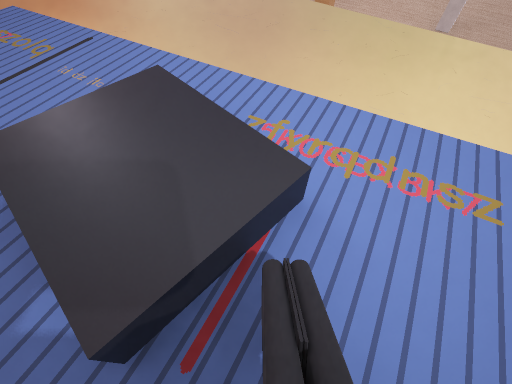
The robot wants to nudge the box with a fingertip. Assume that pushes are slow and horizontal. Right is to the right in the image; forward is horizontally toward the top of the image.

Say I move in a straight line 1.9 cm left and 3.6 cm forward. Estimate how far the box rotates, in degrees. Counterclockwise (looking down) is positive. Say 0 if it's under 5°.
10
